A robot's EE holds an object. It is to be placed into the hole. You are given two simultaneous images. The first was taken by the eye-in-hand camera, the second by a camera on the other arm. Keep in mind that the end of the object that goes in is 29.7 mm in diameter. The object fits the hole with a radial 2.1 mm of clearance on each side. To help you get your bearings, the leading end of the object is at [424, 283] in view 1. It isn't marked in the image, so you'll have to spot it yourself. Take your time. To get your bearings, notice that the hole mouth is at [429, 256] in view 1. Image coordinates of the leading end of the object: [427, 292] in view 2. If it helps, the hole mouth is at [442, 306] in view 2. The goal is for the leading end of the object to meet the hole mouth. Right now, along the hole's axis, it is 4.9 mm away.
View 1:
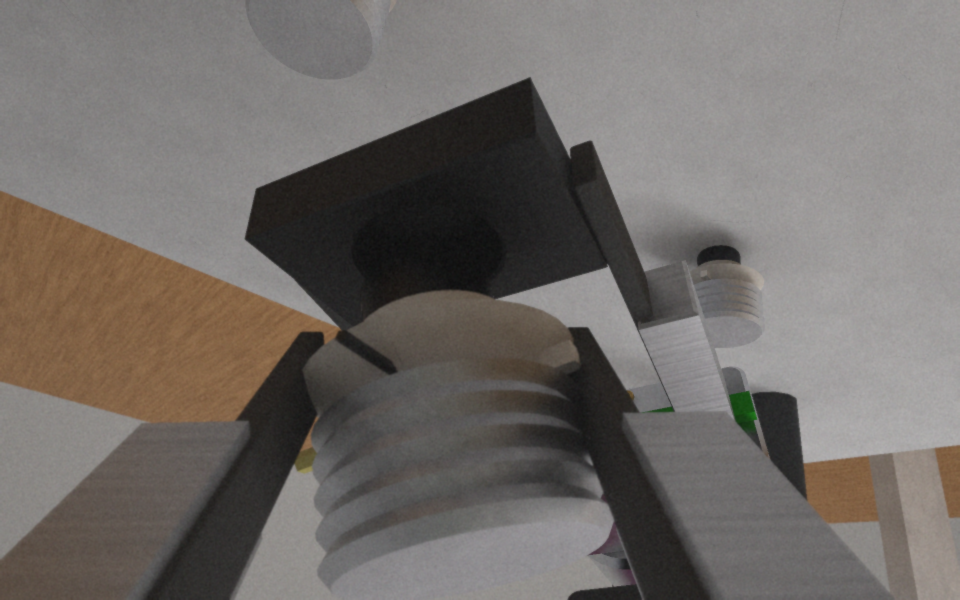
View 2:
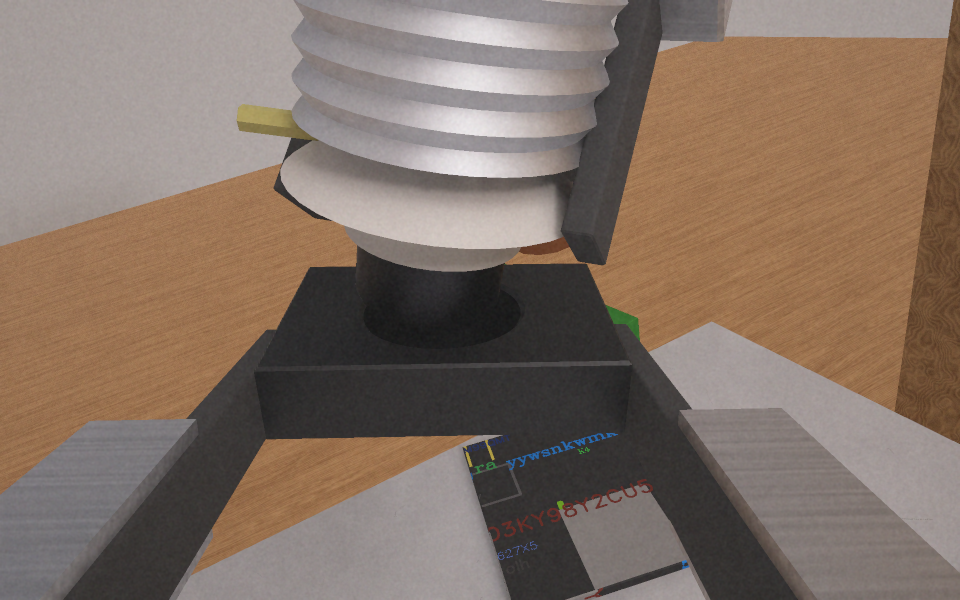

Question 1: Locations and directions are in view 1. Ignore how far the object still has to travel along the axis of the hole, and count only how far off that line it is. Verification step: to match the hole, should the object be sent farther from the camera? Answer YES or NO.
NO
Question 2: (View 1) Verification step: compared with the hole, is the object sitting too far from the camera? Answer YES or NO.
YES
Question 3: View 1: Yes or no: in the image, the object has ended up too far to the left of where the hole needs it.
Yes
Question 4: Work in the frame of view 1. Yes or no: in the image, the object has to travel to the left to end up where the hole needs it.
No
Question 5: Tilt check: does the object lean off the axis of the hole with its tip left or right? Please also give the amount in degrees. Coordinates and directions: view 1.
9° left
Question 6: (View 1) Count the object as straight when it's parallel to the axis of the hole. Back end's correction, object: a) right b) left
b
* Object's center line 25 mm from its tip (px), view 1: [440, 379]
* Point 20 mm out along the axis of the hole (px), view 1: [428, 330]
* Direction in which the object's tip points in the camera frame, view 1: [-0.18, -0.82, 0.54]
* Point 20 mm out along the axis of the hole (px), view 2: [439, 218]
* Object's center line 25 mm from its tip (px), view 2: [440, 178]
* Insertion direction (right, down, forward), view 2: [0.00, 0.90, 0.44]
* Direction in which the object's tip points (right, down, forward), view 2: [-0.14, 0.86, 0.50]
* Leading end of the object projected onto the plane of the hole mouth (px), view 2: [428, 313]
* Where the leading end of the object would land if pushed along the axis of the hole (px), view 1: [424, 266]
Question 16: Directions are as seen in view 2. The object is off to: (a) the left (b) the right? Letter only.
a
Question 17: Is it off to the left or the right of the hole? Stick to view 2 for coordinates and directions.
left
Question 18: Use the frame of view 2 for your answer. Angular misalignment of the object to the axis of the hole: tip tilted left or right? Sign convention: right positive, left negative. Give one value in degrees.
-8
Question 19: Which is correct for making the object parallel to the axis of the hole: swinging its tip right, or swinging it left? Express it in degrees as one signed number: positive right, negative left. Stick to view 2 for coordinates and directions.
+8
